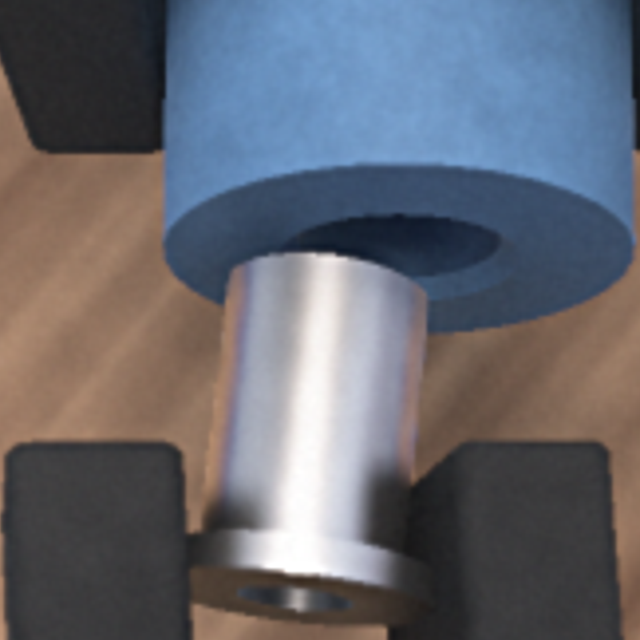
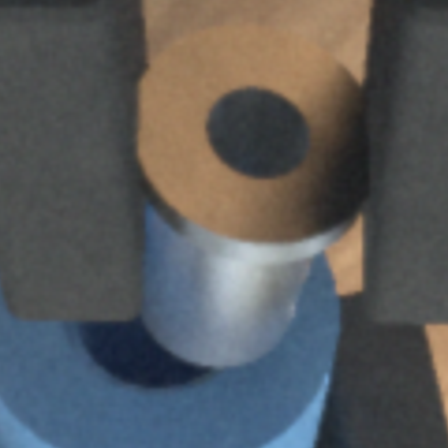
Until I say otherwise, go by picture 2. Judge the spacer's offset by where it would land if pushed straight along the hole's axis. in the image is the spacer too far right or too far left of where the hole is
too far right
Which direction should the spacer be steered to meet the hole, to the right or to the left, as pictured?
It should be steered to the left.
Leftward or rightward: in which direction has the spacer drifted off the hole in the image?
Rightward
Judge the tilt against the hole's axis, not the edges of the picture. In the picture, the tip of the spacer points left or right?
left
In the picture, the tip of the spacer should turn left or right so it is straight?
right
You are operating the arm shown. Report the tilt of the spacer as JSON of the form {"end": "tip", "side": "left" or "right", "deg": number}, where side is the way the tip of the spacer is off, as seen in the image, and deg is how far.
{"end": "tip", "side": "left", "deg": 5.9}
